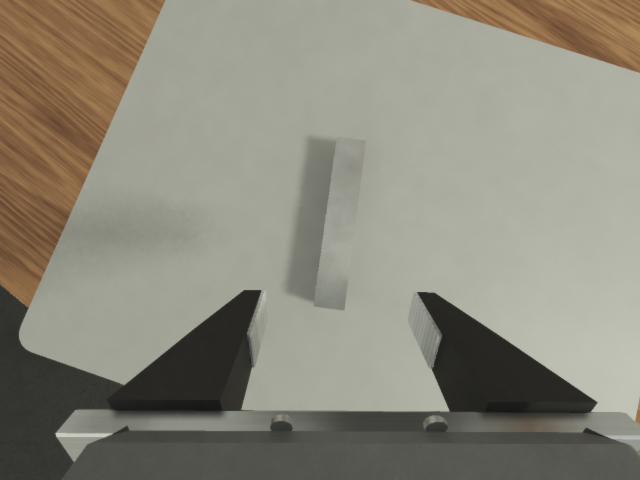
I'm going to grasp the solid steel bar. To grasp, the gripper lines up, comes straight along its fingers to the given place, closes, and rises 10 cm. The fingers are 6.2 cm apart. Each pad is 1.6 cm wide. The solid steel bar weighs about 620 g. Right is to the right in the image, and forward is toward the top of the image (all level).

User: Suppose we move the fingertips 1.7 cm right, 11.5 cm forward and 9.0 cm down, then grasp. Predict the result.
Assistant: The fingers miss it, and close on air.
